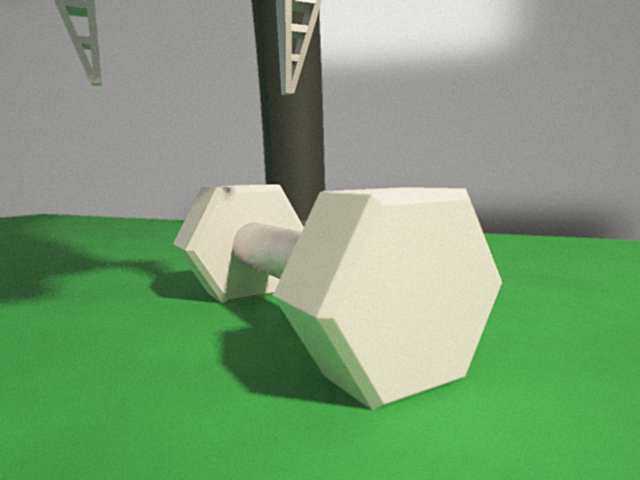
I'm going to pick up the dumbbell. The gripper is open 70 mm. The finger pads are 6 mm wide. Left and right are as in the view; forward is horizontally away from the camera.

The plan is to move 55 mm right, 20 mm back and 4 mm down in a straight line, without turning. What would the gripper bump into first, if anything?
Nothing
